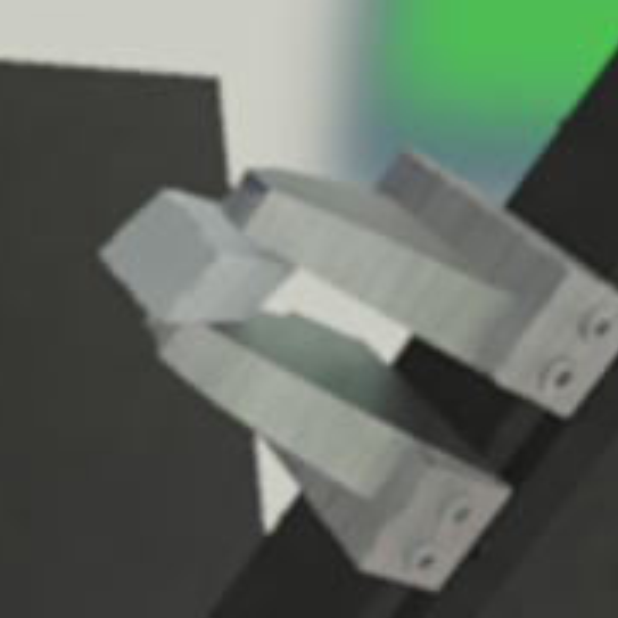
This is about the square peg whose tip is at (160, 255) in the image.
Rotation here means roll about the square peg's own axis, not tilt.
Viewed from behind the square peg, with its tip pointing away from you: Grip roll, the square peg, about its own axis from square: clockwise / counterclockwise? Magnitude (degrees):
Counterclockwise, 10 degrees
